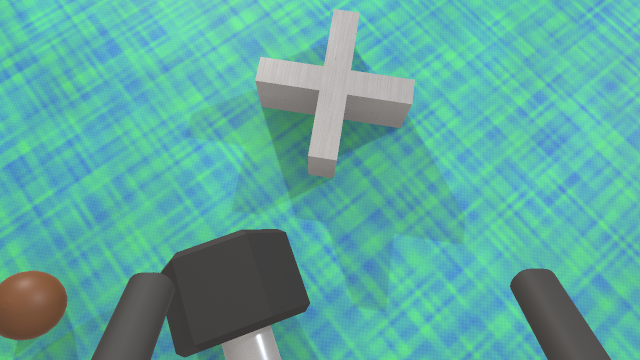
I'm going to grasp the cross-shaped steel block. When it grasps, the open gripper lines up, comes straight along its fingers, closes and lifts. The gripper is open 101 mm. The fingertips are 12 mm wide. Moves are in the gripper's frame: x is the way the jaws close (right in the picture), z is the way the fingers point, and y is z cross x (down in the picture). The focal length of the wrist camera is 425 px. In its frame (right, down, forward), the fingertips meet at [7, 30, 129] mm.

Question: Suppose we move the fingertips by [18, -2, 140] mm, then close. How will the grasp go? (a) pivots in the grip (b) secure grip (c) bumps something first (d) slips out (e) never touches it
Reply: b

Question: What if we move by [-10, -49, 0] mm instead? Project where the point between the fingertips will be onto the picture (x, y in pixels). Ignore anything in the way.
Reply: [311, 134]

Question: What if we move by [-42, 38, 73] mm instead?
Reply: [245, 226]

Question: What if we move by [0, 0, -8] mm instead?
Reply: [345, 300]

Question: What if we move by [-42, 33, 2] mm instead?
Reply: [219, 344]

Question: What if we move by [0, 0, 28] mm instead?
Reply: [338, 221]

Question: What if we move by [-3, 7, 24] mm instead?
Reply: [329, 243]

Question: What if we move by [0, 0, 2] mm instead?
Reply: [343, 275]
